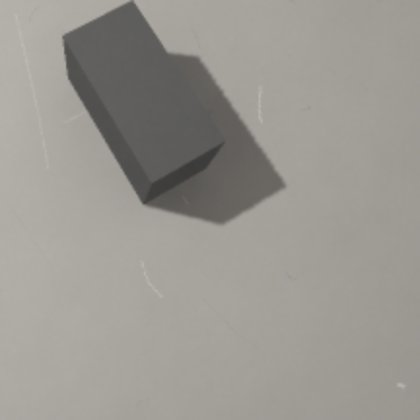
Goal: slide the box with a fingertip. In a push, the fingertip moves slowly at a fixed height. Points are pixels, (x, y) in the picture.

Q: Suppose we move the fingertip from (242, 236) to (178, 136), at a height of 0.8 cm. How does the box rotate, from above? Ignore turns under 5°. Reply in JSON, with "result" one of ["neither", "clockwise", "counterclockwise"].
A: {"result": "counterclockwise"}
